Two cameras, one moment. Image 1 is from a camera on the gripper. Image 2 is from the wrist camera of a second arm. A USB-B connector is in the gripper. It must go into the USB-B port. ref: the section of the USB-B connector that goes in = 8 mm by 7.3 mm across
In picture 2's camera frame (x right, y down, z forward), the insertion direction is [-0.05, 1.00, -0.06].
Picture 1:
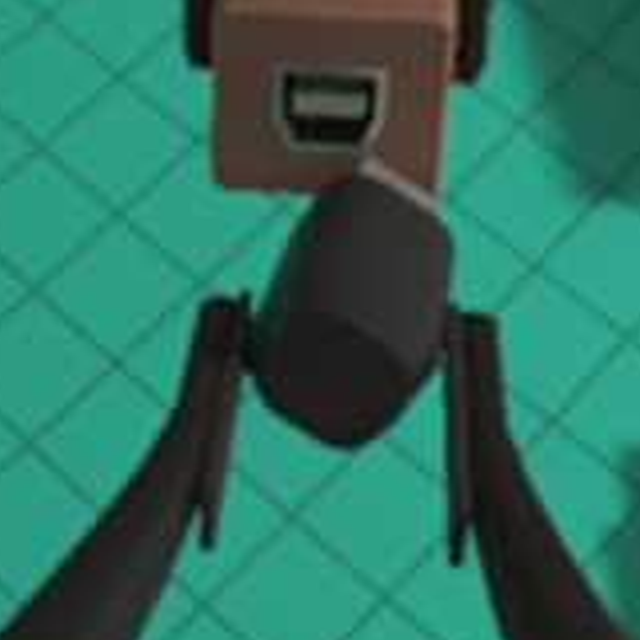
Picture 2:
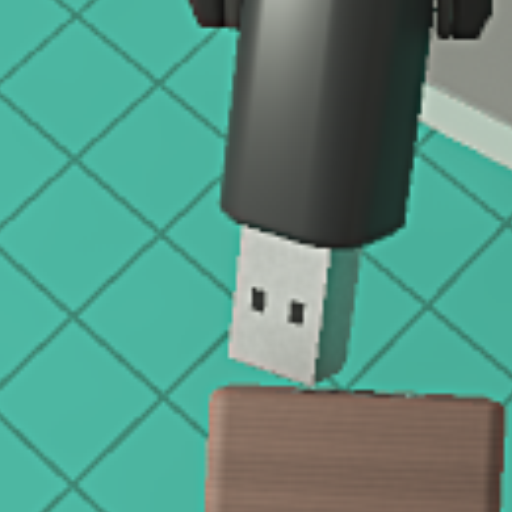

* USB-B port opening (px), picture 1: (328, 110)
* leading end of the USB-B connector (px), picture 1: (382, 210)
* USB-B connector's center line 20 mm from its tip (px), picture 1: (360, 284)
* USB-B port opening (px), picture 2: (358, 393)
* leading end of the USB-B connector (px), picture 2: (294, 362)
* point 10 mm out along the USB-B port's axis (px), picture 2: (365, 260)
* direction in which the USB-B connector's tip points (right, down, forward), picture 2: [-0.11, 0.95, 0.31]
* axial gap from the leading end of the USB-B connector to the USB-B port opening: 2.0 mm
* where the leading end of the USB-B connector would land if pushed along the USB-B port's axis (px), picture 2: (292, 386)
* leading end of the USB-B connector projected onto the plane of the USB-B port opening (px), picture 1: (382, 196)
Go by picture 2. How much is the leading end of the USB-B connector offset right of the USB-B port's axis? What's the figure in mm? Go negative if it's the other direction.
-5.2
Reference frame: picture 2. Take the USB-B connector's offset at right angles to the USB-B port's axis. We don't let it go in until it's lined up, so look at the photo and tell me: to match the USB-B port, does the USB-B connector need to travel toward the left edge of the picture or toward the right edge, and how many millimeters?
Toward the right edge, 5.2 mm
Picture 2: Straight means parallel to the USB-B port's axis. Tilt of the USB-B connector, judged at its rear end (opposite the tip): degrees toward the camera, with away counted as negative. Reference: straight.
21°
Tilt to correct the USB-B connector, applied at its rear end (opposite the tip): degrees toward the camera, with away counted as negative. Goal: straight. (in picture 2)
-21°
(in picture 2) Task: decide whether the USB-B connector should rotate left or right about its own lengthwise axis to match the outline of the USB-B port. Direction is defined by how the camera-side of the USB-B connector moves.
right
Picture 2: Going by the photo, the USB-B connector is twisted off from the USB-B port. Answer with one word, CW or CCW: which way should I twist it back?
CCW
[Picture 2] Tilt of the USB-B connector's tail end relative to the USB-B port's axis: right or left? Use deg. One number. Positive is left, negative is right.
-4
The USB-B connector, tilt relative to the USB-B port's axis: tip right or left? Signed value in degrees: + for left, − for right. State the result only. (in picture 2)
4
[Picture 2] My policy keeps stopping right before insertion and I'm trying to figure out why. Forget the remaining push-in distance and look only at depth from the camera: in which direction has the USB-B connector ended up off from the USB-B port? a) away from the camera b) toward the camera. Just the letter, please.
a
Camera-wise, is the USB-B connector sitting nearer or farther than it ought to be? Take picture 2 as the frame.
farther
